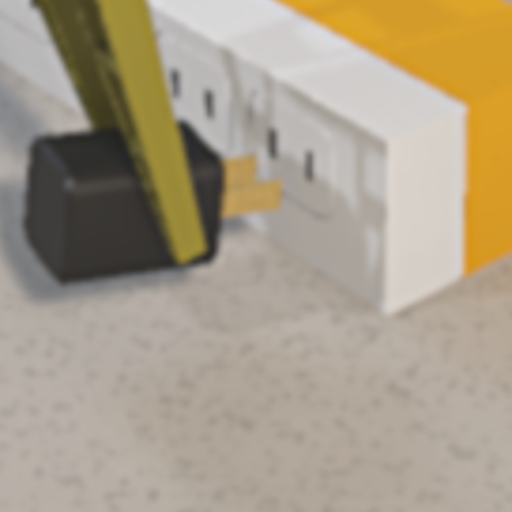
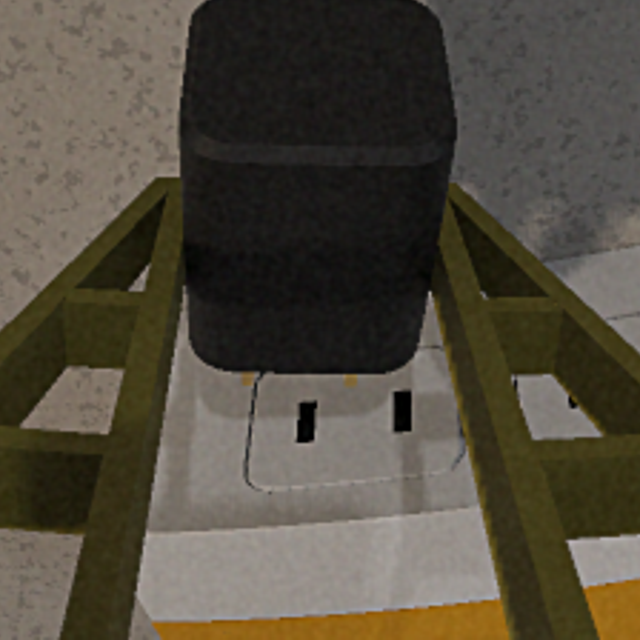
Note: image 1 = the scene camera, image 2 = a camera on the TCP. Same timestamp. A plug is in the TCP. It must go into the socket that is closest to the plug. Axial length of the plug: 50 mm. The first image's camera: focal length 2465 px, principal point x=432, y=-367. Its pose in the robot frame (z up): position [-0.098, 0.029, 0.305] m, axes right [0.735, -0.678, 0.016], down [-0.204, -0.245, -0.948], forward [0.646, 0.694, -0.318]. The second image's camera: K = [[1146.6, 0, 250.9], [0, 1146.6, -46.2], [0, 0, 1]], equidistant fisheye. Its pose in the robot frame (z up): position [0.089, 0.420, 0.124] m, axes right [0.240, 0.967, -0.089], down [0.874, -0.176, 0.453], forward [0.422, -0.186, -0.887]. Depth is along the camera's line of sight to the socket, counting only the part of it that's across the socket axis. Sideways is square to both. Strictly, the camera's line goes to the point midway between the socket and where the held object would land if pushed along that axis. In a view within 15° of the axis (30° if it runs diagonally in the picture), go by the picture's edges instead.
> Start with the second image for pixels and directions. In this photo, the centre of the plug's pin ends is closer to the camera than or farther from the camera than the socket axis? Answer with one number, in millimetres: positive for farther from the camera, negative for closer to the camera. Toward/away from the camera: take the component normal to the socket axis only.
1.7
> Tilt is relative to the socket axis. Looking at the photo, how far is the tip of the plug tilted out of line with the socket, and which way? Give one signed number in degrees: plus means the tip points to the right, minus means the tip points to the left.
-12°
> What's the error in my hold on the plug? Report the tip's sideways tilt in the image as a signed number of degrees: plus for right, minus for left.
-12°
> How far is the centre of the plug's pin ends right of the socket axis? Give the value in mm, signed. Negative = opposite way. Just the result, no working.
-4.9
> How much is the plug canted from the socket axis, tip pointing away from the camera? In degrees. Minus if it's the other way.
11
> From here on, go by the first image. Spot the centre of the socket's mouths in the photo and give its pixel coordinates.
x=290, y=154
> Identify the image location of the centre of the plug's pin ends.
x=268, y=181
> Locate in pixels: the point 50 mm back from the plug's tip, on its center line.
x=46, y=210
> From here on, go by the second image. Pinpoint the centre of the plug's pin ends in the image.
x=298, y=367
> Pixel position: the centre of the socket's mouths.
x=354, y=416
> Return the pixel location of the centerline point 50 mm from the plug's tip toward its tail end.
x=317, y=66
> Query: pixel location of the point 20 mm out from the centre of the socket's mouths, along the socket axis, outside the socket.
x=323, y=312
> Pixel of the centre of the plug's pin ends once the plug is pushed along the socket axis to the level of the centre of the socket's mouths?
x=315, y=418
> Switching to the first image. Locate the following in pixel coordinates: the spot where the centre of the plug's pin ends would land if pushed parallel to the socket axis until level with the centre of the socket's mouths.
x=306, y=165
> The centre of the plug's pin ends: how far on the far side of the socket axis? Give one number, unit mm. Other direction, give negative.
-3.9
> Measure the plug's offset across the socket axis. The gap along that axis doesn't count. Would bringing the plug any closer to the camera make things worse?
Yes
